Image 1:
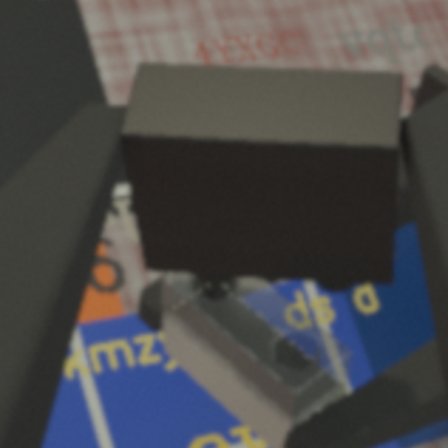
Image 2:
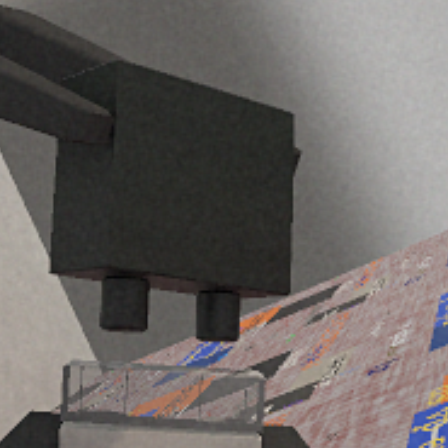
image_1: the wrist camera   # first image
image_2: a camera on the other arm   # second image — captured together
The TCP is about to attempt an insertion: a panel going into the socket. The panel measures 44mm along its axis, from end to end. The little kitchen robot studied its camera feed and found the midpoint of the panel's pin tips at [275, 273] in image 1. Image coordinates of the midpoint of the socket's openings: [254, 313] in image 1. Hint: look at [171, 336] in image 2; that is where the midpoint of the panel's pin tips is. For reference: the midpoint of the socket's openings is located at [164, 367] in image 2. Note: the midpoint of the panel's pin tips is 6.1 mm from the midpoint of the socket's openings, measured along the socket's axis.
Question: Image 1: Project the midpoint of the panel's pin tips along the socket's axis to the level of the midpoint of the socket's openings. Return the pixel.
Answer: [273, 295]
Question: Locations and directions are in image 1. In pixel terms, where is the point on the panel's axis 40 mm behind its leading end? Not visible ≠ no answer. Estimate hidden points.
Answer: [264, 121]
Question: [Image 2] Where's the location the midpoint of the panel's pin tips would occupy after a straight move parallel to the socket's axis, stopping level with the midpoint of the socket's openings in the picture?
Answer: [169, 370]
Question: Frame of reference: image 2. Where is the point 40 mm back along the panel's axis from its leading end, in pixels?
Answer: [181, 117]
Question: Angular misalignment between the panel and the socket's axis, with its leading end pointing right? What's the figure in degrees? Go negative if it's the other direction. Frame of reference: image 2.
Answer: +0.3
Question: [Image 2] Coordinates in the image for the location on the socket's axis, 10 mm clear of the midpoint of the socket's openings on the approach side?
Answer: [167, 313]
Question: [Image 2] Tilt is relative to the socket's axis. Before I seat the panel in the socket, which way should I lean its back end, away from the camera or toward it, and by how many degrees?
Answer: Toward the camera, by 6.7 degrees.
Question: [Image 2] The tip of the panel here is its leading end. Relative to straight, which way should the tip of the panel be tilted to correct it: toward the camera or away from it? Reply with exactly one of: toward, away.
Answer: away
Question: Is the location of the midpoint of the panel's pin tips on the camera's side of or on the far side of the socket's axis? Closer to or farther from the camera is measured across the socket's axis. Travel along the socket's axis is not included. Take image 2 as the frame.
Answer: camera's side
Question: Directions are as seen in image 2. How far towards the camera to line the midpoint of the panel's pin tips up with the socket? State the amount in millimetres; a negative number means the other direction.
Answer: -5.6
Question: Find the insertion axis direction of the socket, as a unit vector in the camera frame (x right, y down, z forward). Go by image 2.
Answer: [-0.05, 1.00, 0.02]
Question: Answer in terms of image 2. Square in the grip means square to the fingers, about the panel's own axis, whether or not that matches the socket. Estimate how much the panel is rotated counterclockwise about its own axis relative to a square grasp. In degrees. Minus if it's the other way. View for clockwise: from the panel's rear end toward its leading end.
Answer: -4.6
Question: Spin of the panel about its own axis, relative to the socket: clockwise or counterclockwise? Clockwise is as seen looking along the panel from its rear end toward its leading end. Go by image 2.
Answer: counterclockwise
